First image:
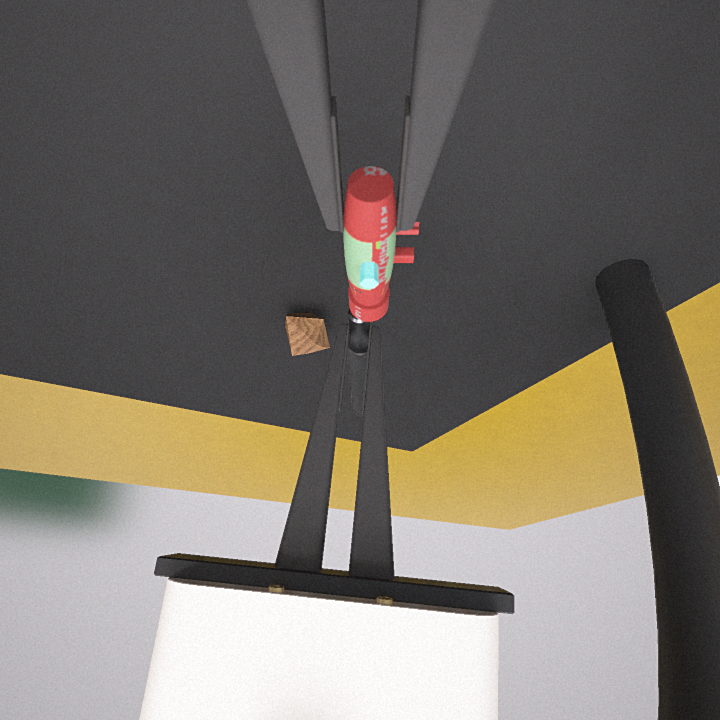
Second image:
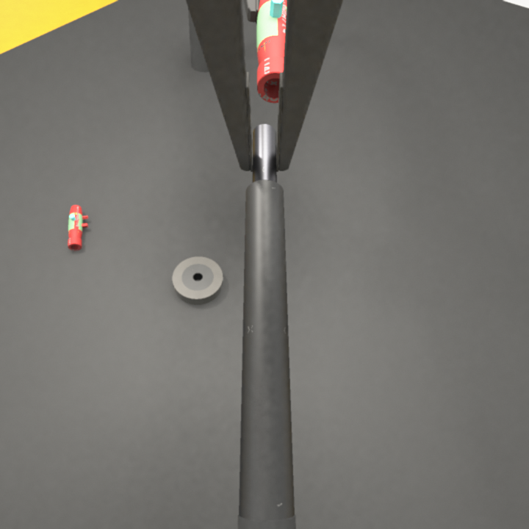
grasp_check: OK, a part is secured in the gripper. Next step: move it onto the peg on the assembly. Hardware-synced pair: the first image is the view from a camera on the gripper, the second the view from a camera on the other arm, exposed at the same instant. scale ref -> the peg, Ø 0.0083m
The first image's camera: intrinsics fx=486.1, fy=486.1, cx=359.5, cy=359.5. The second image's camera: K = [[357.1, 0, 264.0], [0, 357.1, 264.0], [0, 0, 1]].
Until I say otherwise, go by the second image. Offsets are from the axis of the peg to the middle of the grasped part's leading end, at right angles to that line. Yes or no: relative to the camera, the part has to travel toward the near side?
No
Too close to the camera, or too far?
Too close.
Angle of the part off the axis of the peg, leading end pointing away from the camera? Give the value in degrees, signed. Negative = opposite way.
0
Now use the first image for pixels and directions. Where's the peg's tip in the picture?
(359,311)
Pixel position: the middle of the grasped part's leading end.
(368,304)
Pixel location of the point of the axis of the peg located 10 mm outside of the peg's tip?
(358,298)
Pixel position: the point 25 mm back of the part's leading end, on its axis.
(369,262)
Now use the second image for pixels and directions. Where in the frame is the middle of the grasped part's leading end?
(274,88)
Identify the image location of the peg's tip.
(264,131)
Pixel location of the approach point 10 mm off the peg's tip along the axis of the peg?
(264,111)
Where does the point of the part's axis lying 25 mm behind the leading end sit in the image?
(274,45)
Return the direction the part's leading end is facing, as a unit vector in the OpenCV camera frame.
[0.00, 0.90, -0.44]
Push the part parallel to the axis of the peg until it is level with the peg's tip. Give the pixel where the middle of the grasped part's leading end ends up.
(275,119)
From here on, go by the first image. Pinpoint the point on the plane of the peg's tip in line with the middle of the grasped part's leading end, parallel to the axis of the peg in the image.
(368,325)
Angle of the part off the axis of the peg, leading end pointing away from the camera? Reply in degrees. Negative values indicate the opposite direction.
0
